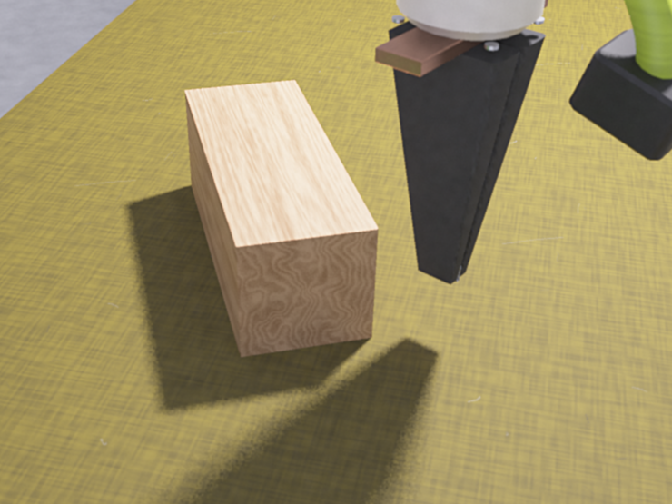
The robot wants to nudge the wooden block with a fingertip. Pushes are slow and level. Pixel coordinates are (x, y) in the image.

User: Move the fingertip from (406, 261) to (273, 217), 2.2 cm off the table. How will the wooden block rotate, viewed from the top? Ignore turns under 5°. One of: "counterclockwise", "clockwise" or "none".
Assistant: clockwise
